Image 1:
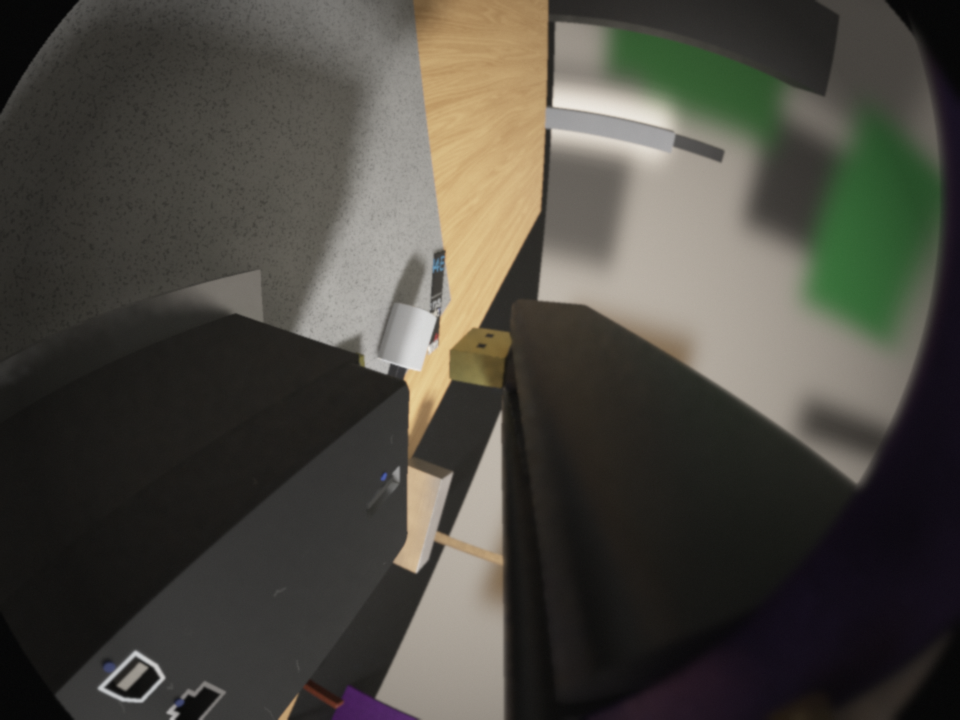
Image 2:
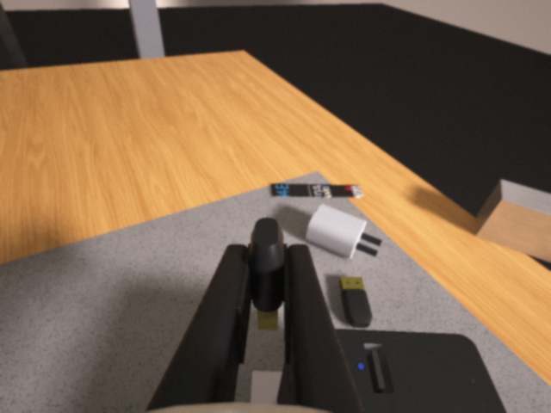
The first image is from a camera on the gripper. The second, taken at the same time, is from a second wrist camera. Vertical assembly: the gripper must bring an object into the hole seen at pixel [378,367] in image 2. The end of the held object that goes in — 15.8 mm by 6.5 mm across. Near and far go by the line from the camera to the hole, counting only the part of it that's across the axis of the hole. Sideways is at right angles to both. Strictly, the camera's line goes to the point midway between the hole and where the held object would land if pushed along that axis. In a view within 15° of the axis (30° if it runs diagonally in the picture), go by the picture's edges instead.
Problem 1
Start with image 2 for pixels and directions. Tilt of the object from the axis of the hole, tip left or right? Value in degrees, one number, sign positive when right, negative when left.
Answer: 6
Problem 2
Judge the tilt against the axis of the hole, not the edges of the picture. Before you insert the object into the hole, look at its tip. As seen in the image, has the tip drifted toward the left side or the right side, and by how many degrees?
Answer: The right side, 6 degrees
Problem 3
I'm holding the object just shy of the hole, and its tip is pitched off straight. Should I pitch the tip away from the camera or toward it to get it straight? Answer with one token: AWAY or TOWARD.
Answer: AWAY
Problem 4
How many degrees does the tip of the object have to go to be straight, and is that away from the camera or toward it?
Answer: 2°, away from the camera
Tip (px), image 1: [461, 350]
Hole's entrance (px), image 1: [384, 492]
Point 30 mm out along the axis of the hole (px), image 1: [492, 536]
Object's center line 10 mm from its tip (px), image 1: [505, 358]
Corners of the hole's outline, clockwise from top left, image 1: [399, 465], [399, 483], [368, 521], [365, 503]
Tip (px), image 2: [268, 309]
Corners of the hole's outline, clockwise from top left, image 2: [364, 343], [383, 344], [395, 393], [373, 392]
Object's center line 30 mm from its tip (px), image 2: [266, 247]
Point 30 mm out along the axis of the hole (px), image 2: [408, 323]
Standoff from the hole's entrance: 12.1 mm
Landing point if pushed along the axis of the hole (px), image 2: [266, 327]
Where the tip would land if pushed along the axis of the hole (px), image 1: [413, 337]
